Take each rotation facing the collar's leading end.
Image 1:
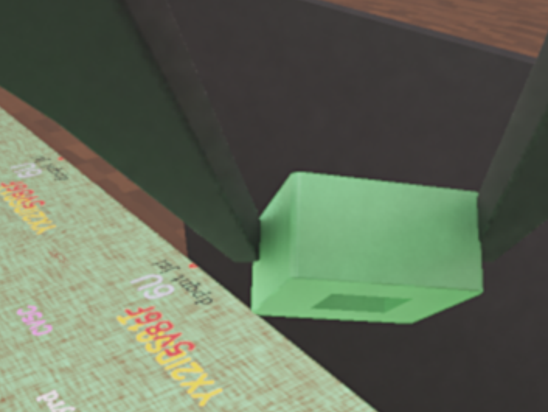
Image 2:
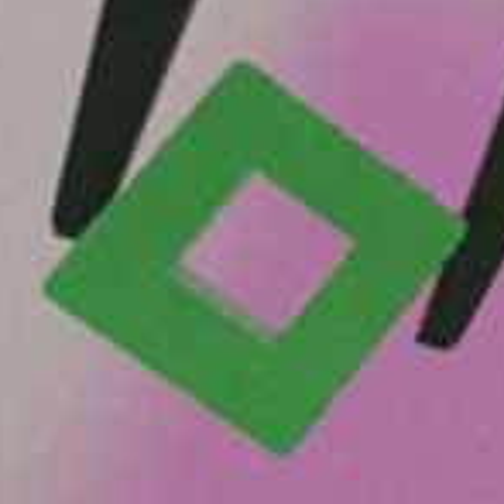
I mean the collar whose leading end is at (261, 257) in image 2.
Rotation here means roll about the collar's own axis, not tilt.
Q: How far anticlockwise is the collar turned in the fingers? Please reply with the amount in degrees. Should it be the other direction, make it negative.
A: -18
